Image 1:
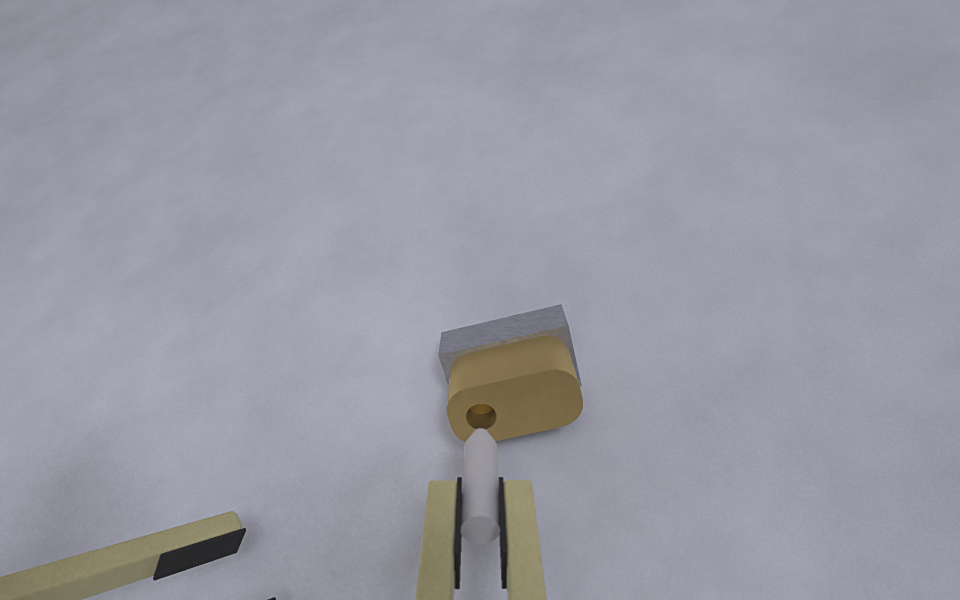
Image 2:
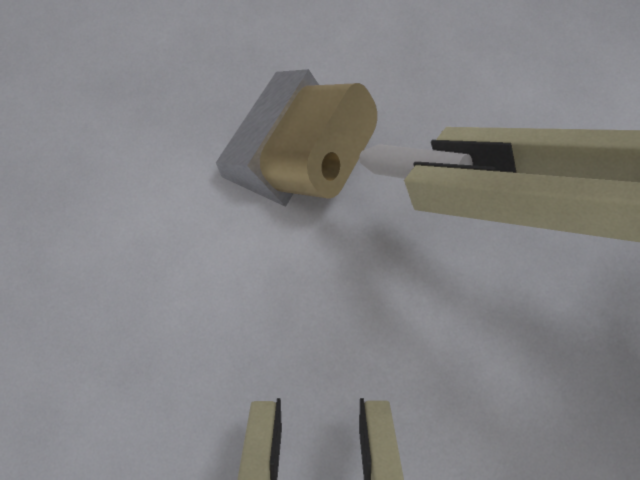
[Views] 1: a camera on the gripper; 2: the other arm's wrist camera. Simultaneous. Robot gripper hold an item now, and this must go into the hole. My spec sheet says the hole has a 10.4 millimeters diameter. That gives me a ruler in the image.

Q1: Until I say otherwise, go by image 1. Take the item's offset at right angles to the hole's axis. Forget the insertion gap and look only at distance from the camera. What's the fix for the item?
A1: Move it away from the camera.
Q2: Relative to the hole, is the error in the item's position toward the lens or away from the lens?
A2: Toward the lens
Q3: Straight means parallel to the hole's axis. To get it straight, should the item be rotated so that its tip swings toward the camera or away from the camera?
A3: Away from the camera
